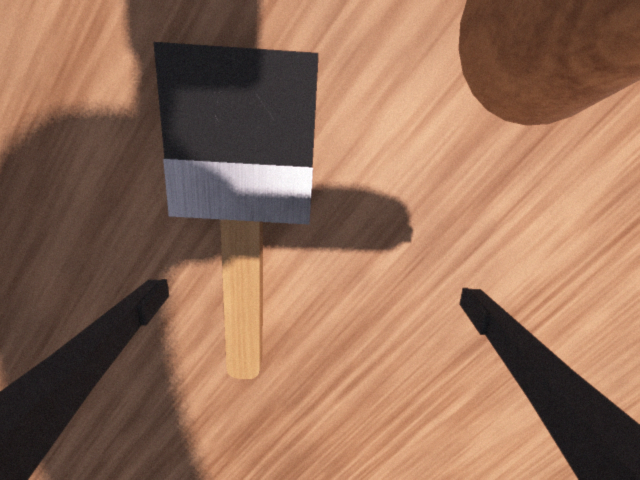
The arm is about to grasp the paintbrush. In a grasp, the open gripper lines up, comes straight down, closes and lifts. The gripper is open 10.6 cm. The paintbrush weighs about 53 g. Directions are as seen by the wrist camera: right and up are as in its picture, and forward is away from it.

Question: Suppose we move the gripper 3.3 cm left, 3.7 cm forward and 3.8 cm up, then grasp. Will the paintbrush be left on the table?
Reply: No
